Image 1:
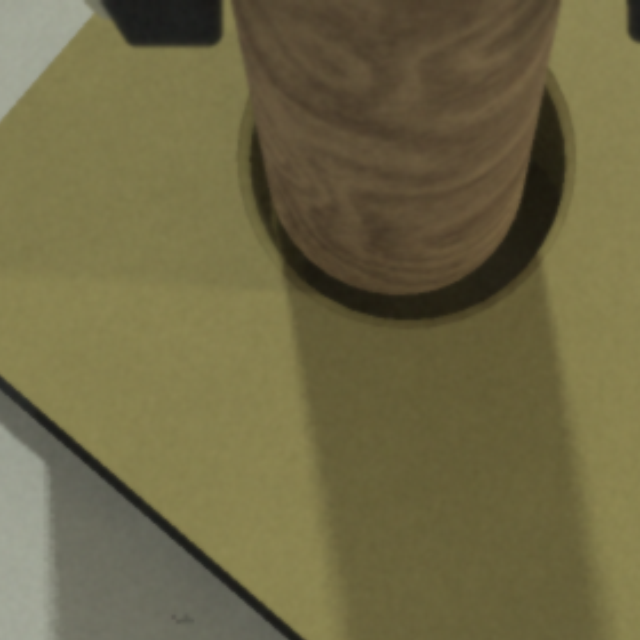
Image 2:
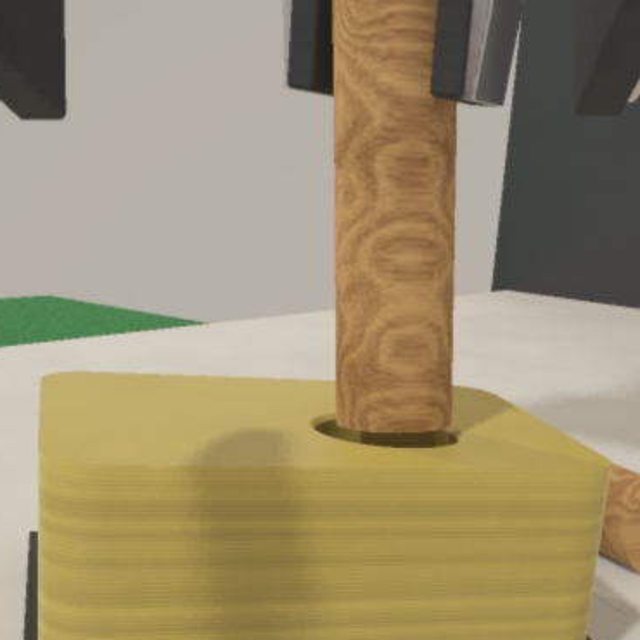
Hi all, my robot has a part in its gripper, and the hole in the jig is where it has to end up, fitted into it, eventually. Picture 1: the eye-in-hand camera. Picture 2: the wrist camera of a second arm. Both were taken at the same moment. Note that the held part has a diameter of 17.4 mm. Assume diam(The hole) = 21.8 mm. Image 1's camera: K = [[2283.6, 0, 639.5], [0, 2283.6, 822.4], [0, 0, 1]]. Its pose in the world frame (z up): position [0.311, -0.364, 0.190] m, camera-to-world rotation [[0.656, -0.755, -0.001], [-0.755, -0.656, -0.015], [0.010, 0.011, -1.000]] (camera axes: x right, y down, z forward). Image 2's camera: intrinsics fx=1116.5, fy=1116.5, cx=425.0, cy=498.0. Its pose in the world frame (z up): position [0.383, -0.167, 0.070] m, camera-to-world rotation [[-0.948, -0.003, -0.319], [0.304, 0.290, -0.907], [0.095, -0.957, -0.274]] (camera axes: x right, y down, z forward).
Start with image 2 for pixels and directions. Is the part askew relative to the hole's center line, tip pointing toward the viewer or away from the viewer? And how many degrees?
toward, 3 degrees
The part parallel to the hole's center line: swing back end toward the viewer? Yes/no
yes
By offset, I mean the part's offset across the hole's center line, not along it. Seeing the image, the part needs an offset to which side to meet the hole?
The left
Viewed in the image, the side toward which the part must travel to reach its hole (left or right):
Left
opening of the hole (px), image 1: (406, 159)
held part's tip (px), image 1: (396, 166)
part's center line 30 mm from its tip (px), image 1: (396, 15)
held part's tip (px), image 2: (393, 422)
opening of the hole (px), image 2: (387, 429)
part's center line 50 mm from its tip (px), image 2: (395, 71)
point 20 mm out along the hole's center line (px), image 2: (398, 295)
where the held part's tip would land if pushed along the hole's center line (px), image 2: (393, 429)
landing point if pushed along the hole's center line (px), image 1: (397, 170)
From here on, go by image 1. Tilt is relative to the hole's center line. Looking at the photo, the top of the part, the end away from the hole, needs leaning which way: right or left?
left
